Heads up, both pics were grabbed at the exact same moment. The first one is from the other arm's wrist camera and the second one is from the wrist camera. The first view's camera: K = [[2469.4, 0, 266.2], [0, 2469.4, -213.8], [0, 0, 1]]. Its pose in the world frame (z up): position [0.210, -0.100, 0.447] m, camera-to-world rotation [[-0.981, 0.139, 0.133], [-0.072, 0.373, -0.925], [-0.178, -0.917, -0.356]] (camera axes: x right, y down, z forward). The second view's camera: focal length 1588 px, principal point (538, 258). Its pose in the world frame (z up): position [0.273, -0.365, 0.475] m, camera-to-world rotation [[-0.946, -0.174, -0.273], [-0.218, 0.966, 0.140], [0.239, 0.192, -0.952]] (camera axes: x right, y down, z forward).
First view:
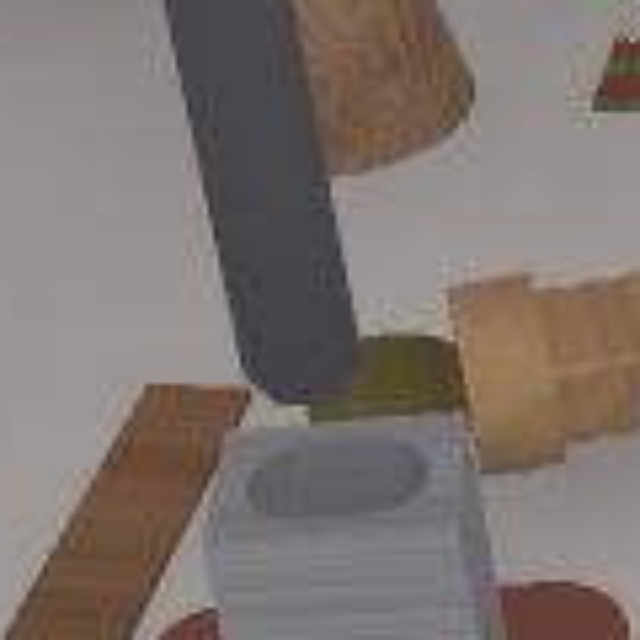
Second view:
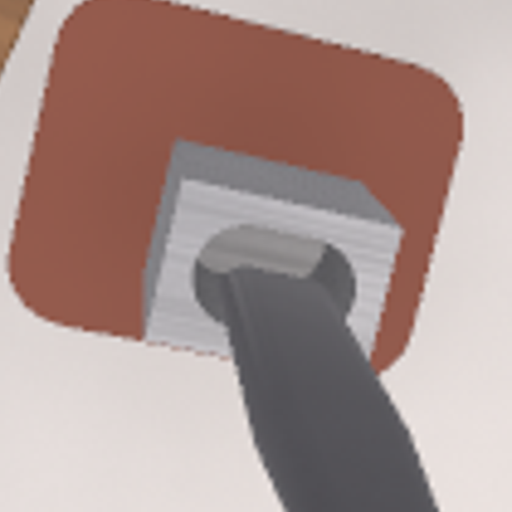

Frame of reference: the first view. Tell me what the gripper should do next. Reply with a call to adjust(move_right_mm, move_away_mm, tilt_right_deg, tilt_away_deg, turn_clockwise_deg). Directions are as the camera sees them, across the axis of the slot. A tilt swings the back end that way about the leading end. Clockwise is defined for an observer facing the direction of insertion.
adjust(1.2, -1.3, 0, 0, 0)
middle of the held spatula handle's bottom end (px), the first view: (308, 394)
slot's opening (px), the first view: (336, 478)
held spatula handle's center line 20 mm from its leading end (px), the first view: (277, 239)
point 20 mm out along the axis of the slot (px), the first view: (306, 328)
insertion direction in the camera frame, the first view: [0.18, 0.92, 0.36]
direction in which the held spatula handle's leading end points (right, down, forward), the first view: [0.18, 0.92, 0.35]
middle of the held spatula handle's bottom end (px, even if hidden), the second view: (272, 291)
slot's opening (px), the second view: (275, 283)
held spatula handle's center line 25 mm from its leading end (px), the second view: (292, 340)
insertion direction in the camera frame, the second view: [-0.24, -0.19, 0.95]
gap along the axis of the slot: 11 mm
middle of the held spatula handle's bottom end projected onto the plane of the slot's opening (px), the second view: (266, 273)
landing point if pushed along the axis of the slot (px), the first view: (325, 473)
